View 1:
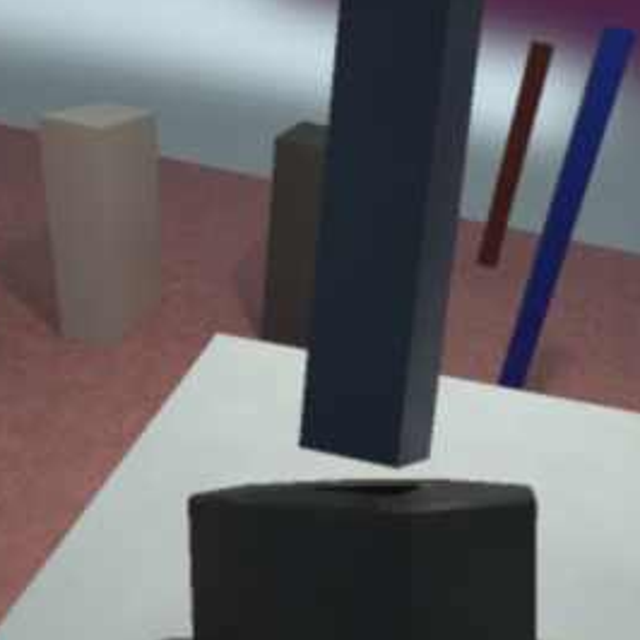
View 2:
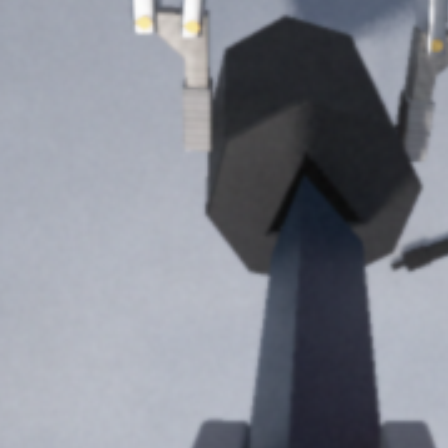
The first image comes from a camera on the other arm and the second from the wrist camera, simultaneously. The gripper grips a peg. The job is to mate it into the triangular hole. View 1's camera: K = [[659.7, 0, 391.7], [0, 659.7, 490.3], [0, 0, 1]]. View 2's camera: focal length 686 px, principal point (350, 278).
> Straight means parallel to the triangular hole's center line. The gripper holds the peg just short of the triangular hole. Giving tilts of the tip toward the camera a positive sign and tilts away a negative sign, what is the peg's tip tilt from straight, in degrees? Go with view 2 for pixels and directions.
-5.4°

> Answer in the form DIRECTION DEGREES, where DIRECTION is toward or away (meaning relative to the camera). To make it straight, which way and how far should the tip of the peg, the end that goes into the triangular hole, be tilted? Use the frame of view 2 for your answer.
toward 5.4

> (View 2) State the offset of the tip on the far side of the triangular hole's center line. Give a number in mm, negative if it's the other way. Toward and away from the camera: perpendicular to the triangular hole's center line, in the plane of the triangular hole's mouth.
3.8

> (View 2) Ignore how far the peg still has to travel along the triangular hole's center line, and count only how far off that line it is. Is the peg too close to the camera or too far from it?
Too far

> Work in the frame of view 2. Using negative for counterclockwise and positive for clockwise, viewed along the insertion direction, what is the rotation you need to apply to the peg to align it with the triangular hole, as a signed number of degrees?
+3.4°

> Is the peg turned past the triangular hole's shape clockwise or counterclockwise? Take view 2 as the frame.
counterclockwise
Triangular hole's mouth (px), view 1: (374, 488)
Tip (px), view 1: (374, 458)
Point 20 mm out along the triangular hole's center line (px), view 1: (373, 393)
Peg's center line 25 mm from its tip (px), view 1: (387, 340)
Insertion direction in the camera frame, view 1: [0.01, 1.00, 0.08]
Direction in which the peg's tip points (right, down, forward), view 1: [-0.11, 0.98, 0.14]
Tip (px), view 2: (313, 224)
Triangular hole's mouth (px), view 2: (312, 204)
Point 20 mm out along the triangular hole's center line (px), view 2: (318, 237)
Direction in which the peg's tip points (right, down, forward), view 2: [-0.03, -0.54, 0.84]
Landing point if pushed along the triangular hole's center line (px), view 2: (311, 214)
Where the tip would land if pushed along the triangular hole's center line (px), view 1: (375, 487)

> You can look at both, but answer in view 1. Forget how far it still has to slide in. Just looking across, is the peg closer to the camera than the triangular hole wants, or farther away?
farther away
